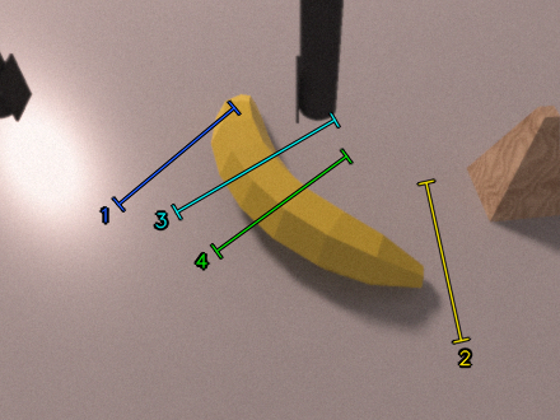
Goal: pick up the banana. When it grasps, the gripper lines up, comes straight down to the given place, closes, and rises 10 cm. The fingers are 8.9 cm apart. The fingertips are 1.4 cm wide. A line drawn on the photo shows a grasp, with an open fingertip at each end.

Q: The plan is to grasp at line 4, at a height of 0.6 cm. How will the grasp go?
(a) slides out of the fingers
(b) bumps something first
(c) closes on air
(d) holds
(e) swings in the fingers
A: d
